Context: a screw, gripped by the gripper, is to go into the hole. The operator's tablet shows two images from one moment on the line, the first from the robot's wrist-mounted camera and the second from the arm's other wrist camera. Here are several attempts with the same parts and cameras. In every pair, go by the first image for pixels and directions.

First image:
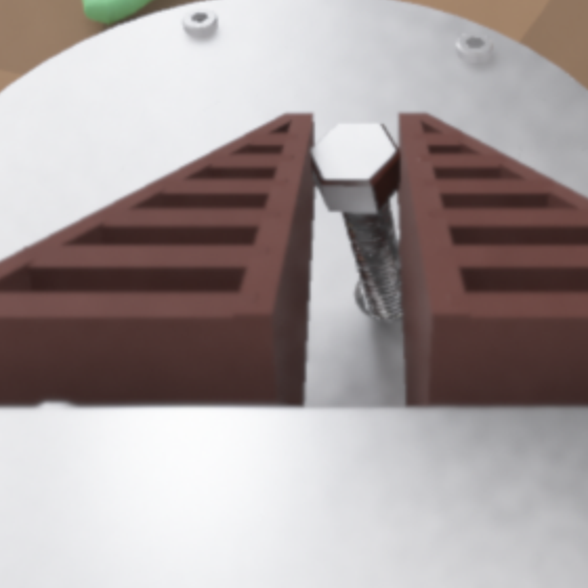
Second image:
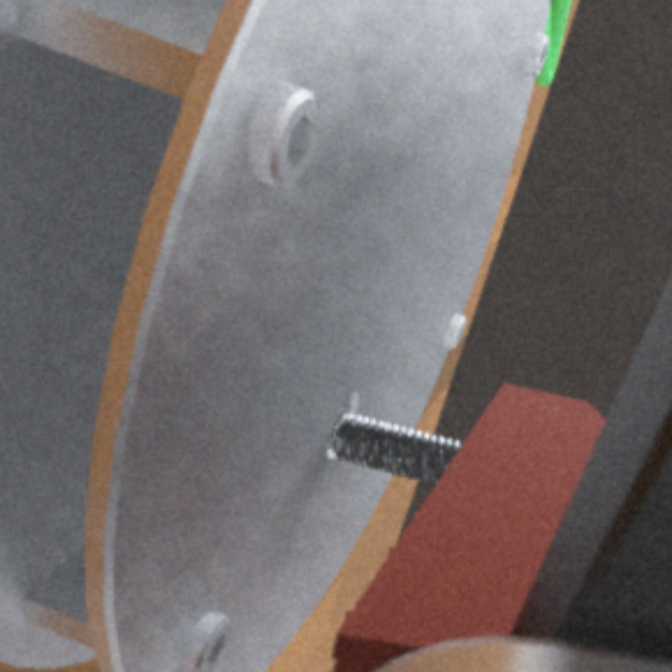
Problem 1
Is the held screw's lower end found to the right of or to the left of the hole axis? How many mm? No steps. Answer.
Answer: Right, 0.1 mm
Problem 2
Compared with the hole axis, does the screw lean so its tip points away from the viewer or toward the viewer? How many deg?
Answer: Away, 1°
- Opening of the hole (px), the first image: (387, 293)
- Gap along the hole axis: 0.6 mm

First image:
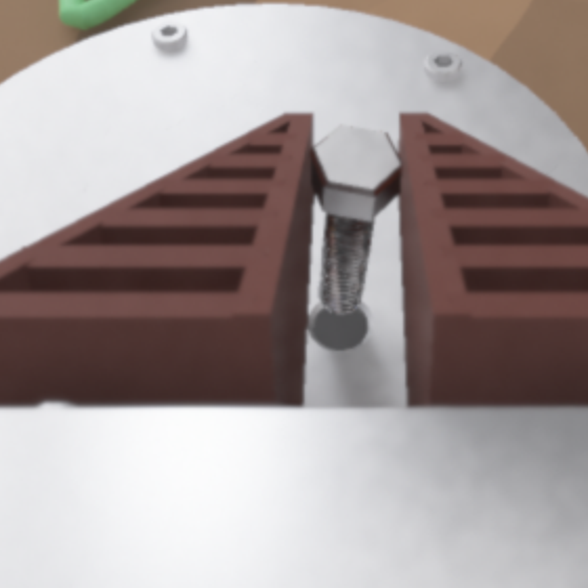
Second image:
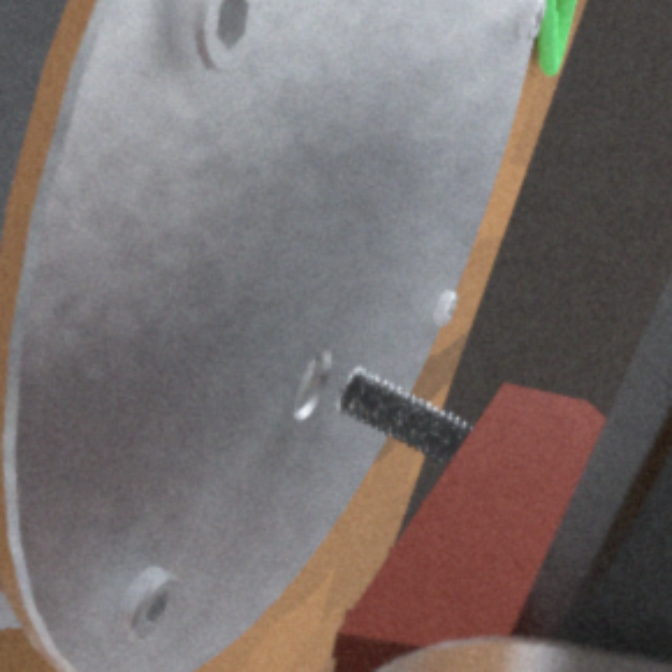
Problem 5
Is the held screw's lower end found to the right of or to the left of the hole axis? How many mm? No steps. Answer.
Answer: Right, 0.1 mm
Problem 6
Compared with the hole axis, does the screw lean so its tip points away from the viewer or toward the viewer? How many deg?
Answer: Away, 3°
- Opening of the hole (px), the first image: (340, 322)
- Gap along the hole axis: 3.6 mm

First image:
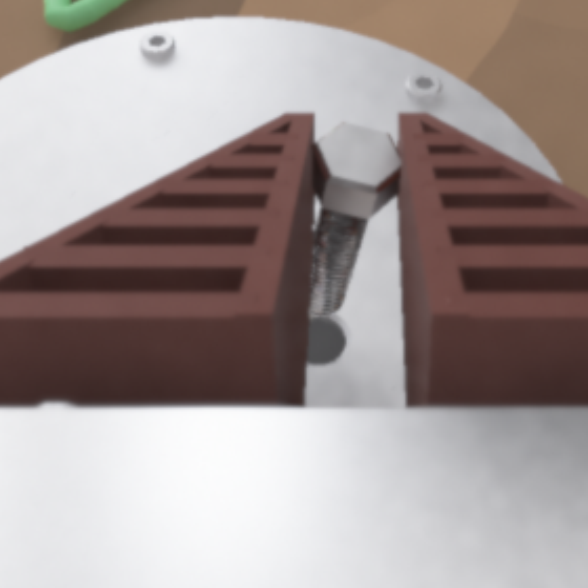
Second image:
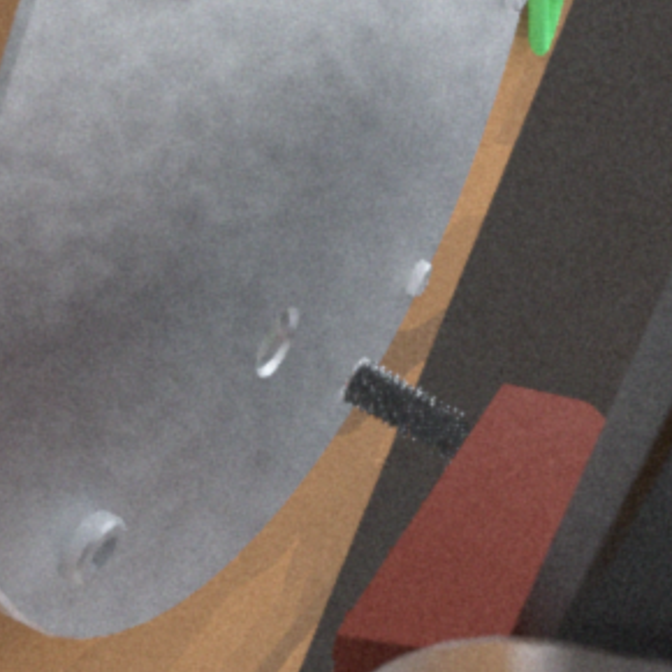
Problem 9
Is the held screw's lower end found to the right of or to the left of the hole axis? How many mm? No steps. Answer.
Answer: 0.0 mm
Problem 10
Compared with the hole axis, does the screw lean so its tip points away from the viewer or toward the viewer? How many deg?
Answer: 0°
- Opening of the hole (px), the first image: (319, 337)
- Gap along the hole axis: 9.5 mm

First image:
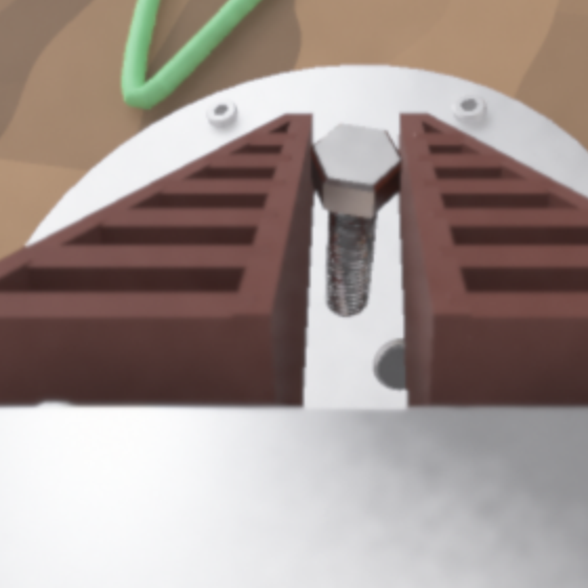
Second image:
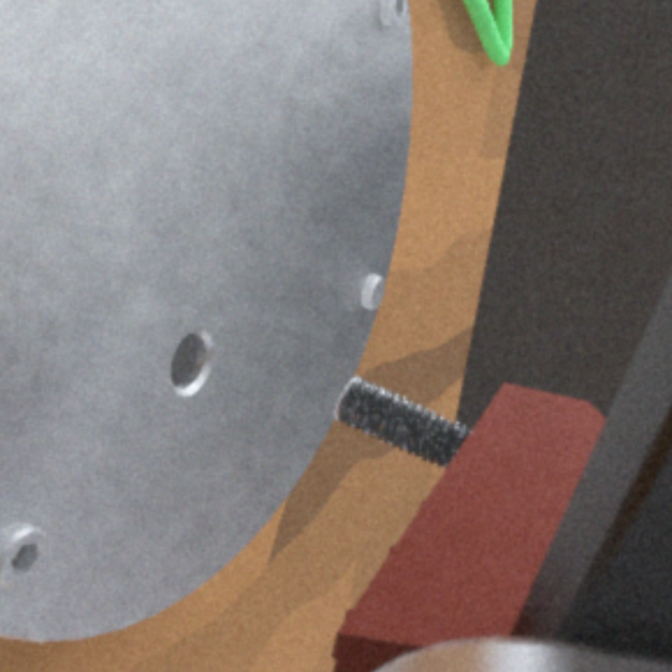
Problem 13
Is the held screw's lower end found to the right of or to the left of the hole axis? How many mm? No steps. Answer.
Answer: Left, 5.0 mm
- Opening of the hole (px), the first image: (401, 363)
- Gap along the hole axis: 23.1 mm
